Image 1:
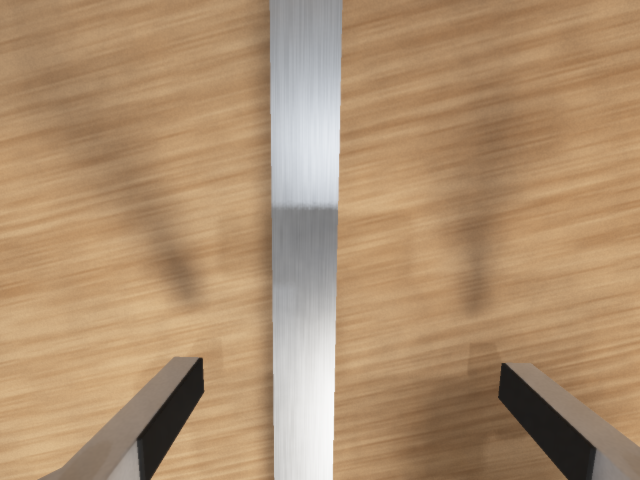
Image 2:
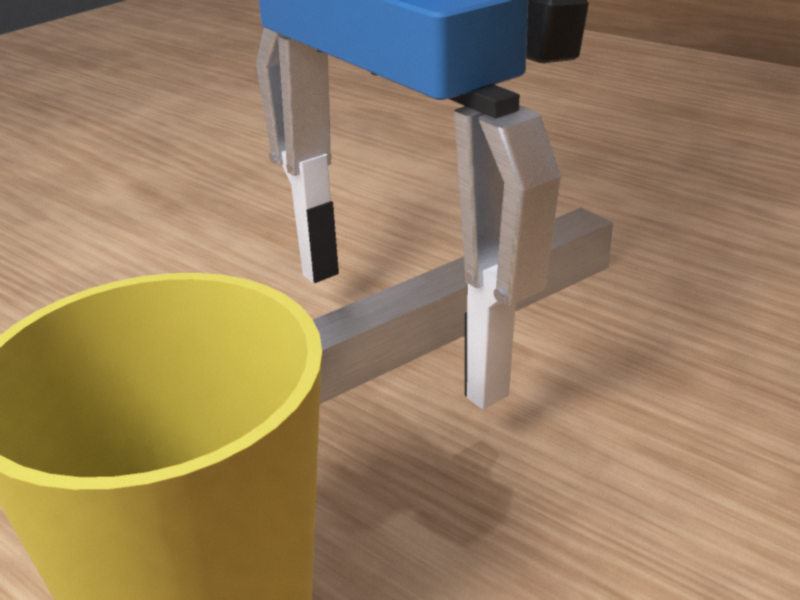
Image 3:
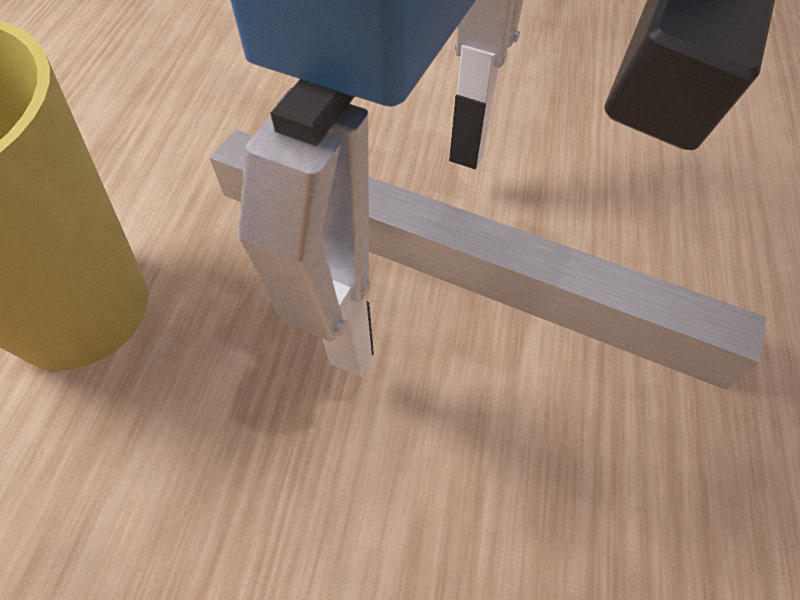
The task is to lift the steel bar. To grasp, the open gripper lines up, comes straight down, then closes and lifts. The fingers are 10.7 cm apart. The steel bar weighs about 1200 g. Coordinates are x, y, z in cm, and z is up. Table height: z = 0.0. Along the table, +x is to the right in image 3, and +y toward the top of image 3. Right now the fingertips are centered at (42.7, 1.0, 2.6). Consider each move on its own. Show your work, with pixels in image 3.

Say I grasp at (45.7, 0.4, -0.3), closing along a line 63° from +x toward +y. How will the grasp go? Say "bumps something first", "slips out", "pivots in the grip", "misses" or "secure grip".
Open fingertips: (430, 388) and (518, 215)
Their height above the table: -0.3 cm
Way in: a finger hits the table at (443, 394).
Answer: bumps something first

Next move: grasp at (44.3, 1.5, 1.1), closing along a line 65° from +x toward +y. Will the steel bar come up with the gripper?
Open fingertips: (398, 351) and (489, 179)
Their height above the table: 1.1 cm
Way in: clear.
The fingers overlap it by 1.6 cm from their tips.
Width at the pads: 2.2 cm
Once gripped, the pads press on it head-on.
Weight: about 1200 g
Center of mass: (459, 248), 0.3 cm horizontally from the middle of where it's gripped
The pads can hold that.
Answer: Yes

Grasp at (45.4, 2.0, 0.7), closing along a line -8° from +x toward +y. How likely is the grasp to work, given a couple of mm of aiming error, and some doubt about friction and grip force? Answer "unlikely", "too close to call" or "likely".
Open fingertips: (360, 242) and (588, 267)
Their height above the table: 0.7 cm
Way in: a finger hits the steel bar at (358, 213).
Answer: unlikely

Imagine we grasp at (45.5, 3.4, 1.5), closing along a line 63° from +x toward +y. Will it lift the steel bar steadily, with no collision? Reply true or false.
Open fingertips: (424, 306) and (513, 147)
Their height above the table: 1.5 cm
Way in: clear.
The fingers overlap it by 1.1 cm from their tips.
Width at the pads: 2.1 cm
Once gripped, the pads press on it head-on.
Weight: about 1200 g
Center of mass: (459, 248), 0.1 cm horizontally from the middle of where it's gripped
The pads can hold that.
Answer: true
